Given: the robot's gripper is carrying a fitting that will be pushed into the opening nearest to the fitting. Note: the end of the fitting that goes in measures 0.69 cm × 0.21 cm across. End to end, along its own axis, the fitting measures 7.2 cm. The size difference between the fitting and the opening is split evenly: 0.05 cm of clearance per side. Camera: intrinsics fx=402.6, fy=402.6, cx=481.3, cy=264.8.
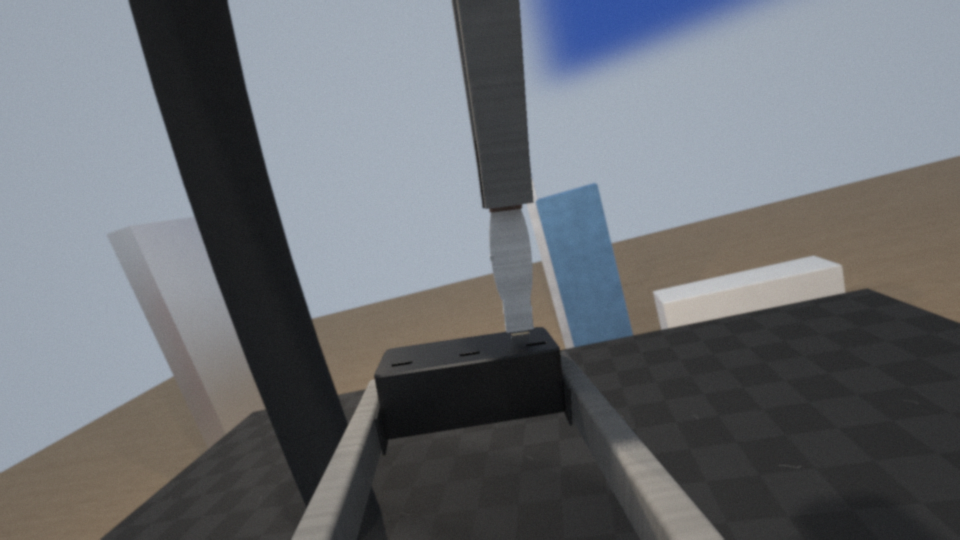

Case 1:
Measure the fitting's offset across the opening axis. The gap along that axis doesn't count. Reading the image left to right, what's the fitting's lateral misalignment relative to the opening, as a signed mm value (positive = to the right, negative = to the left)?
-5.6 mm
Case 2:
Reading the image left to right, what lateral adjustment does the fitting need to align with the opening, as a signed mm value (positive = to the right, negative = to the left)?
+5.6 mm
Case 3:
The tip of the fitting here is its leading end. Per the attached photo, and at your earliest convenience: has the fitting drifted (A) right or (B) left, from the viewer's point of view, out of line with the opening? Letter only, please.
B
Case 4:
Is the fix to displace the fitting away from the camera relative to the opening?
No
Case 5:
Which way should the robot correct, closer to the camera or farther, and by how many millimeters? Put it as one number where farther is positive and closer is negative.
-1.7 mm
